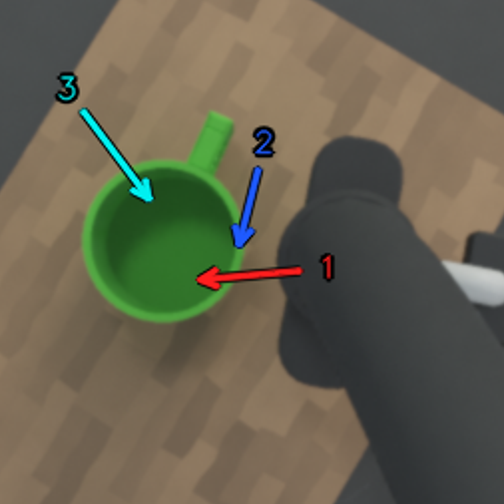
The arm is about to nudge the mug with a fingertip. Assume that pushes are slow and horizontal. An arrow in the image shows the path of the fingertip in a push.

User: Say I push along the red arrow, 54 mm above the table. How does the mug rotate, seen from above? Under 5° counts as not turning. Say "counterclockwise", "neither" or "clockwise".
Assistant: clockwise
